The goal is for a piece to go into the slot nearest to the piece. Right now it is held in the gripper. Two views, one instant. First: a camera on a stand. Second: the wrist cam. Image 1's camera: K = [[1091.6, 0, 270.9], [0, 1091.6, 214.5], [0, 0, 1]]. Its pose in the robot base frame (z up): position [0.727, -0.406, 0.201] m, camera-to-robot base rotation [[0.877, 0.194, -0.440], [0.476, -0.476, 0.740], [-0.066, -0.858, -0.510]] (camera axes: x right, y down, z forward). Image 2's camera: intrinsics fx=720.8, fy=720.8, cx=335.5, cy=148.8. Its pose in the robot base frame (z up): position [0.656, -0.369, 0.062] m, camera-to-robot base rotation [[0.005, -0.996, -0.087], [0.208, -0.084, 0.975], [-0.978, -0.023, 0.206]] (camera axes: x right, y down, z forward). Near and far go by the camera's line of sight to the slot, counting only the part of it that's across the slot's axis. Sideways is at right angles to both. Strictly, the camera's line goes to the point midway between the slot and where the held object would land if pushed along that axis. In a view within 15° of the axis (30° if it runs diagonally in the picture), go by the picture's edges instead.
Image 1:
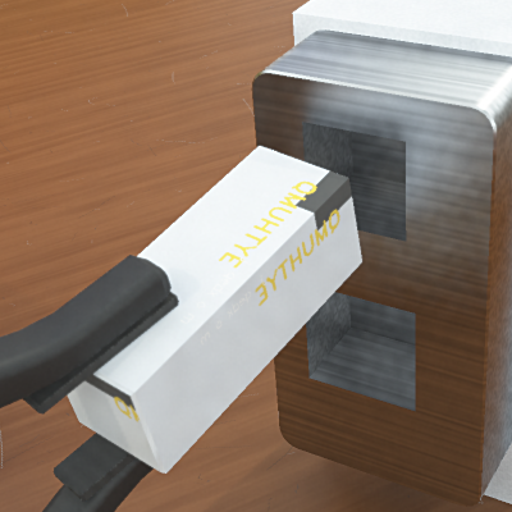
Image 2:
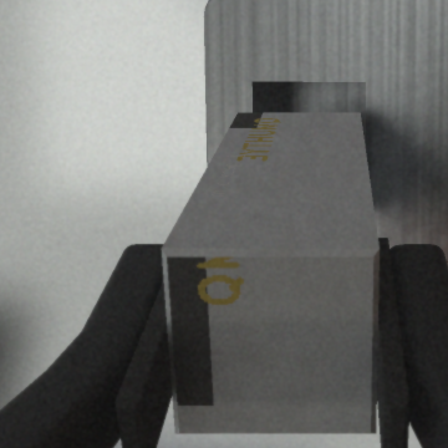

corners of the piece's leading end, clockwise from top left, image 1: (264, 147), (348, 177), (361, 256), (281, 223)
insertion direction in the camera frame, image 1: [0.50, -0.47, 0.73]
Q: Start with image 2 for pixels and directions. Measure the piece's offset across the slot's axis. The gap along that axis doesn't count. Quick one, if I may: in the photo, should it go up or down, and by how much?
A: Up, 4.2 mm
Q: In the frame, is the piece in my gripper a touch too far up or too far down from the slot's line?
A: down
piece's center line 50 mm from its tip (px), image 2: (278, 307)
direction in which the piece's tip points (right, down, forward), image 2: [0.00, -0.28, 0.96]
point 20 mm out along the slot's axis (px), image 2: (278, 152)
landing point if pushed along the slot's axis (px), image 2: (312, 163)
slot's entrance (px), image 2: (308, 140)
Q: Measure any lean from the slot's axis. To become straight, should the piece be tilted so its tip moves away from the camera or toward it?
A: It should be tilted so its tip moves toward the camera.
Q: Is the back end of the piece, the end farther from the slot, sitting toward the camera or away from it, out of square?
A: Toward the camera
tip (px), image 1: (312, 202)
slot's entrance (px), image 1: (354, 181)
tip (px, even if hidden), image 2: (300, 169)
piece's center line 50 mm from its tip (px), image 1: (136, 376)
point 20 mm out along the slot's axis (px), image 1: (305, 230)
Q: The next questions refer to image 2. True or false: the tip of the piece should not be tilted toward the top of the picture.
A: True
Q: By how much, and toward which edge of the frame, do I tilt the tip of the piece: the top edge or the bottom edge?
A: 14° toward the bottom edge
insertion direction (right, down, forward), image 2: [0.21, -0.11, 0.97]
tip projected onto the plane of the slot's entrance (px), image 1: (334, 180)
